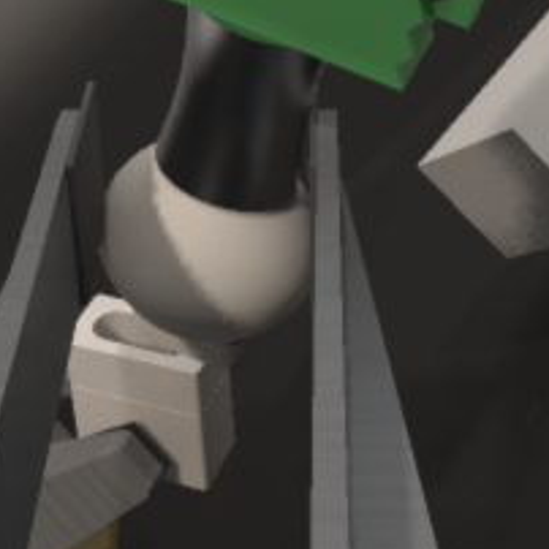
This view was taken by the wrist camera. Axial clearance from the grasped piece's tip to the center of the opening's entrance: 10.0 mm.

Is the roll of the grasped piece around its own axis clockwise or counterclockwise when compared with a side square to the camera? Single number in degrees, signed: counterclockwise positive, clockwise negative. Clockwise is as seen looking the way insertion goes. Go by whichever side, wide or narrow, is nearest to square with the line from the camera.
-14
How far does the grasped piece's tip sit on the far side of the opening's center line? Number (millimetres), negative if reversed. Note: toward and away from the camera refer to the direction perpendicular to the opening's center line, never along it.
-13.7
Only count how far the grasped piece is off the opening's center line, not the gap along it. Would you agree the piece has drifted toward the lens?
Yes
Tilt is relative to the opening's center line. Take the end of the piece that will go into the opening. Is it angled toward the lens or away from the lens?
Away from the lens
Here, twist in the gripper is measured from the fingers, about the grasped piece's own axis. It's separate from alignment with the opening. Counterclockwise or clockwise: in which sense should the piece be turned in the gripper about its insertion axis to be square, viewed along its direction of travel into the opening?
Counterclockwise
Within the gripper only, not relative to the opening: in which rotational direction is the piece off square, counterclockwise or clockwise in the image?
Clockwise
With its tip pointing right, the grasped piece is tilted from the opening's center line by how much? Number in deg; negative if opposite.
-13
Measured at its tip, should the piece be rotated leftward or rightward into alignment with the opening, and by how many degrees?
Rightward, 13°
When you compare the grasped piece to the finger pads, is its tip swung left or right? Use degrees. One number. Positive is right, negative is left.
-13
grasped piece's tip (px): (185, 339)
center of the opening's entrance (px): (145, 333)
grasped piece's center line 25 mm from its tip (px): (217, 205)
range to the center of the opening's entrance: 23.9 cm
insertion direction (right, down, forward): [0.02, 0.83, 0.56]
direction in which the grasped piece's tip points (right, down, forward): [-0.22, 0.77, 0.60]
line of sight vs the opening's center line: 49°
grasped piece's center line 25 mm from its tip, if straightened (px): (172, 192)
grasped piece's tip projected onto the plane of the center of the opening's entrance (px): (190, 392)
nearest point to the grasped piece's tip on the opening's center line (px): (139, 280)
